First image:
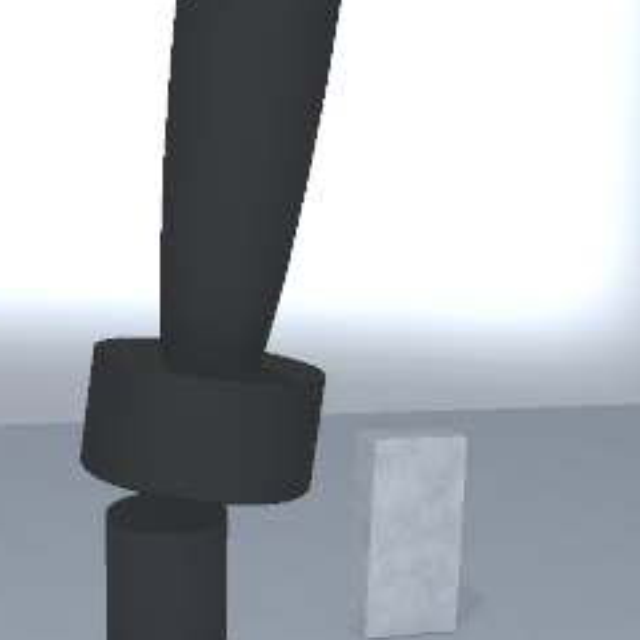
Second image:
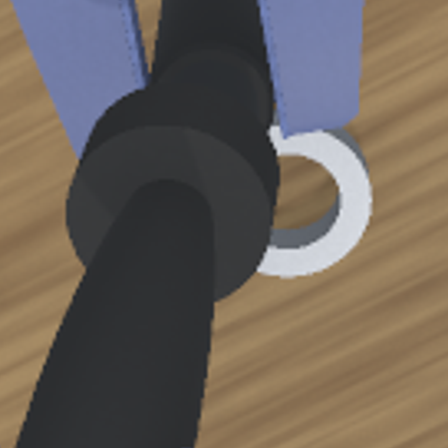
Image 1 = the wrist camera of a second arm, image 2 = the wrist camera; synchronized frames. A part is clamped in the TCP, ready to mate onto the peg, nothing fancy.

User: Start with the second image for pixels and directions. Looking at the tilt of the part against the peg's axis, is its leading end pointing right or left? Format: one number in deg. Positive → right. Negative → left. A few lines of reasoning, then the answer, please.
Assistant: Leading end at [181, 171]
30 mm back along its center line: [132, 351]
If it were straight, that would be at [169, 303]
The difference has a component of 33.7 px left
At about 13.49 px/mm, that's 33.7 / 13.49 = 2.5 mm
Its rear end leans asin(2.5 / 30) = 5° that way, so its leading end points right
=> +5
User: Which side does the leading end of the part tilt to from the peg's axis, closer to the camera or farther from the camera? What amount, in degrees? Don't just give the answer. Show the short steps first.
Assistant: If it were straight, the part would be seen about 19° from end-on
It's seen about 27° from end-on
Its rear end leans 27 - 19 = 8° farther from the camera, so its leading end points closer to the camera
=> closer, 8°
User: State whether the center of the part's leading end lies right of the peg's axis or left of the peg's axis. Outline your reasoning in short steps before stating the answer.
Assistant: Leading end at [181, 171], peg at [207, 161]
Gap along the axis ≈ 3.1 mm
Pushed straight on, it lands at [182, 160]
Its miss has a component of 25.0 px left
Scale that way ≈ 11.19 px/mm
Offset = 25.0 / 11.19 = 2.2 mm
=> left
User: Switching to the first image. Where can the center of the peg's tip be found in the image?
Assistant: [166, 511]
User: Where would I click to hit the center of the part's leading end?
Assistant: [195, 476]
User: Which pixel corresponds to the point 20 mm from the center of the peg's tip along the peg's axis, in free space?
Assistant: [167, 255]
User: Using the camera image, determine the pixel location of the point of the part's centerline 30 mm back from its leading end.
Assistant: [248, 79]
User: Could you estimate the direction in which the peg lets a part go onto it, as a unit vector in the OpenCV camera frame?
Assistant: [-0.04, 0.96, 0.27]
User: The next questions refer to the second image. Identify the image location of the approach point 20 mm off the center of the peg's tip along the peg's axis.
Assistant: [203, 241]
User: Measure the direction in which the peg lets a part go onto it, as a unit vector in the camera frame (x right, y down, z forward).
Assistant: [-0.08, -0.26, 0.96]
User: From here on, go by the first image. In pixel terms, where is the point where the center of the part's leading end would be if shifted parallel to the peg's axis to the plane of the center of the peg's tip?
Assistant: [195, 514]
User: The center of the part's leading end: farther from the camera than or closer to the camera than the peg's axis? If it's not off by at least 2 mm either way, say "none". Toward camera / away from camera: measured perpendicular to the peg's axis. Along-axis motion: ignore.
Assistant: none
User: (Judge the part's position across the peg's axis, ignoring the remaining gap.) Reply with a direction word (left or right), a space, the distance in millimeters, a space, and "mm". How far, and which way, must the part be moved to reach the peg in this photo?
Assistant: left 2.2 mm
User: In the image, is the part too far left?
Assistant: No
